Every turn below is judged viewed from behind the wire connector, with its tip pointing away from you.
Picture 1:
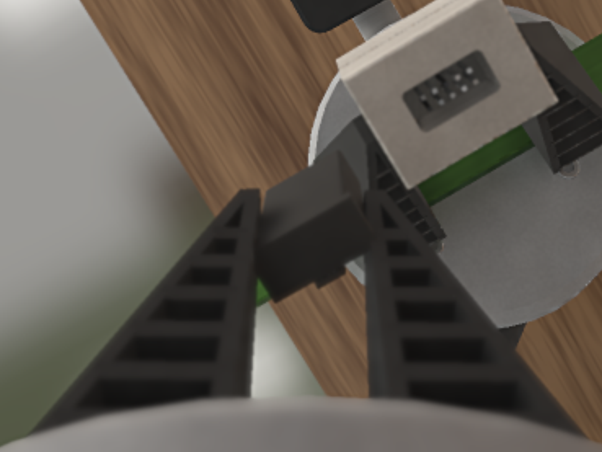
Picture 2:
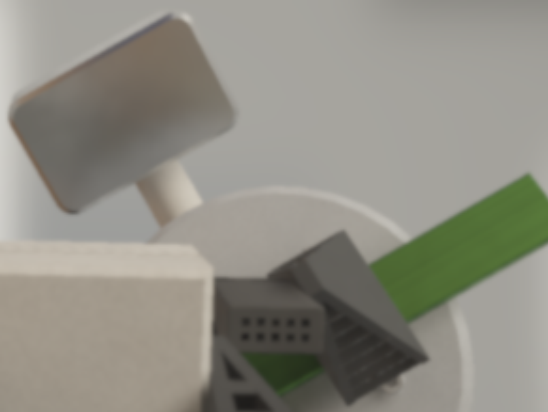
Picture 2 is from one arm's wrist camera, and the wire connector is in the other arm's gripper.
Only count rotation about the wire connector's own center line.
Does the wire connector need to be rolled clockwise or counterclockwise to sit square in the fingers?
clockwise
